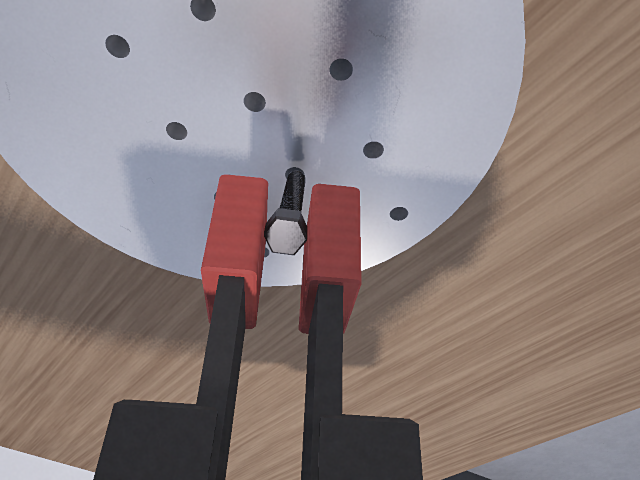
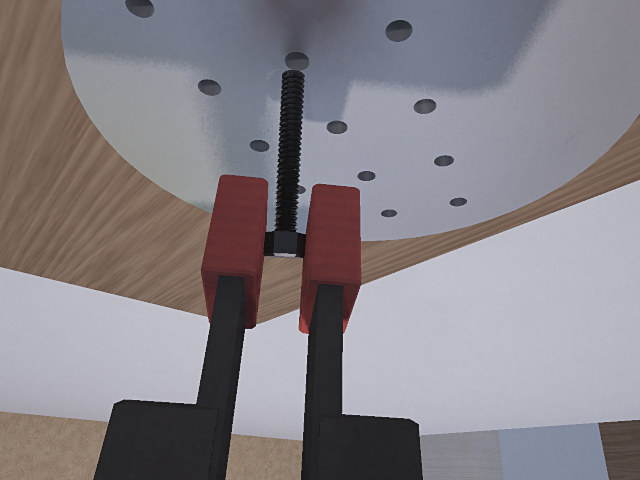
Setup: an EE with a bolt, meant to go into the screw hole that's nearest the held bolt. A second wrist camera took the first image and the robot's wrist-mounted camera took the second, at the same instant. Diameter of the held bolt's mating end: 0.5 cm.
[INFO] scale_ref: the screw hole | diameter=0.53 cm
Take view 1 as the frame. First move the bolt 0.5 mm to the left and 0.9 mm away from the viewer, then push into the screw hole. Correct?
Not yet. Swing the bolt's rear end 20.9° away from the viewer, pivoting on its tip. Then make that move, and guide it straight in.
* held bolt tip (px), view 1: (296, 179)
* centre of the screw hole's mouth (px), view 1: (294, 175)
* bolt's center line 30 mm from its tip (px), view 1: (288, 220)
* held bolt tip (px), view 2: (293, 74)
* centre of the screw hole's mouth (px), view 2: (297, 61)
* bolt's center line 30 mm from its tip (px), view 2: (286, 215)
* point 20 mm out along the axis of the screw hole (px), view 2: (291, 138)
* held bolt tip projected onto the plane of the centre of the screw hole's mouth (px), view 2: (294, 64)
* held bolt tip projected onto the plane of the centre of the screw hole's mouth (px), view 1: (297, 172)
